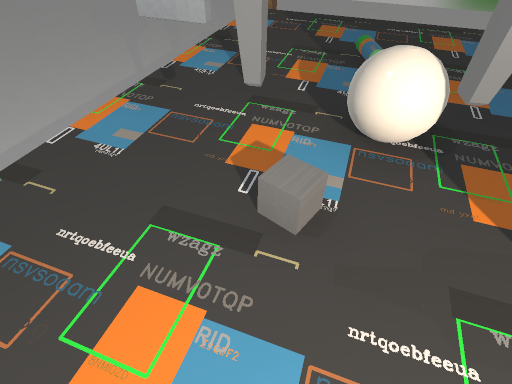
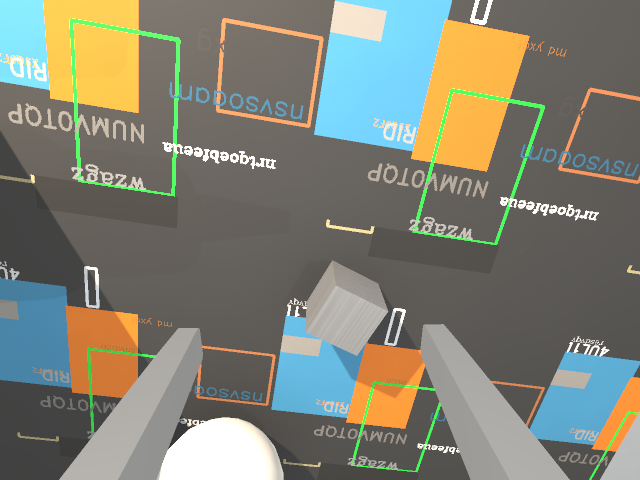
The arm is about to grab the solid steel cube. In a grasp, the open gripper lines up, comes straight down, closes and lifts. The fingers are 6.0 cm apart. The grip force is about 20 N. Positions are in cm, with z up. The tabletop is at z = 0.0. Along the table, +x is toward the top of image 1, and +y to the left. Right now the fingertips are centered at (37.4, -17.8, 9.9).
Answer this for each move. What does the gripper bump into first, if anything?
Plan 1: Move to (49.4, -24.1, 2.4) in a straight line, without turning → The ball
